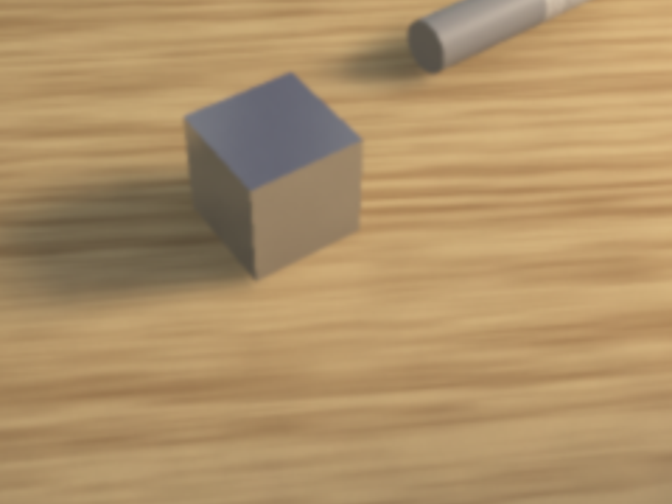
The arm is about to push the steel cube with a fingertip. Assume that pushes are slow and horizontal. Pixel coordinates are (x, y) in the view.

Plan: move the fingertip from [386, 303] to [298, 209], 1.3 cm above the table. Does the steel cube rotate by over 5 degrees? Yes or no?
No
